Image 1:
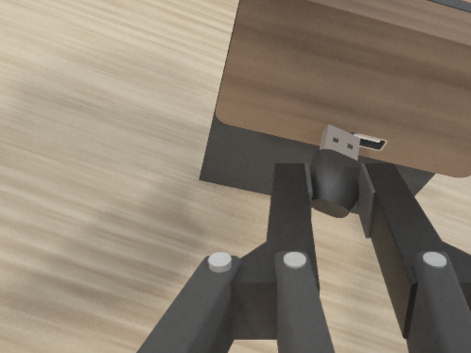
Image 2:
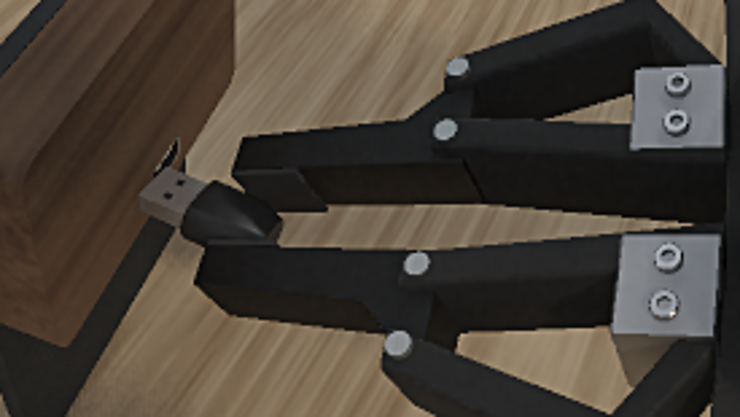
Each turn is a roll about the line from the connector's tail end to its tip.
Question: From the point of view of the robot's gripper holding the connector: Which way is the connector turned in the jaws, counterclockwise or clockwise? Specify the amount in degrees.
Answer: Clockwise, 22°
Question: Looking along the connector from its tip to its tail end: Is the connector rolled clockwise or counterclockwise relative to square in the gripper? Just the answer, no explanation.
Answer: Counterclockwise
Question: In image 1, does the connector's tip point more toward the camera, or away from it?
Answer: Away
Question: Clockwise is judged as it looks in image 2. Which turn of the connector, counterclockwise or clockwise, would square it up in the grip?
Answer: Counterclockwise
